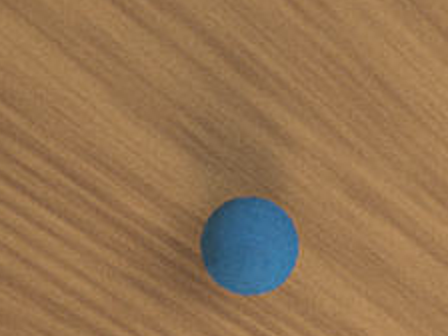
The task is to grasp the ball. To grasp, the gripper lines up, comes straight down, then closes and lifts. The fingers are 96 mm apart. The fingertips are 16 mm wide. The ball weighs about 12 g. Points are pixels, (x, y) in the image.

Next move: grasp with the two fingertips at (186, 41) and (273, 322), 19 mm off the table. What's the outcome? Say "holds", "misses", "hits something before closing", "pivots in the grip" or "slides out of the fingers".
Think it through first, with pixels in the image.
Way in: clear.
The fingers overlap it by 15 mm from their tips.
Width at the pads: 31 mm
Once gripped, the pads press on it about 10° from head-on.
Weight: about 12 g
Center of mass: (249, 246), 0 mm horizontally from the middle of where it's gripped
The pads can hold that.
Answer: holds
